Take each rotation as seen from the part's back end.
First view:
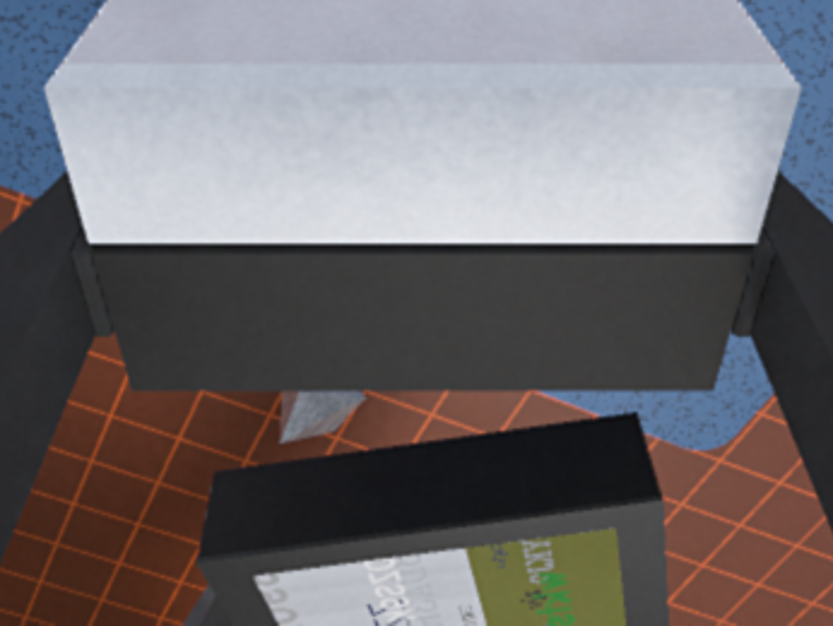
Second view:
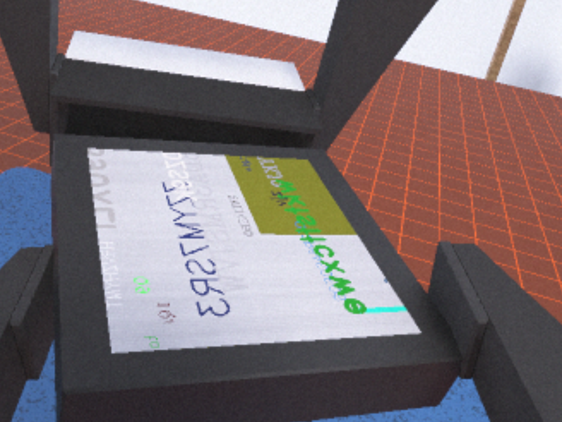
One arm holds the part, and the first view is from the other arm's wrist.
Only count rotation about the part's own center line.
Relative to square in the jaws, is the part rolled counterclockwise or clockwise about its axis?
Clockwise
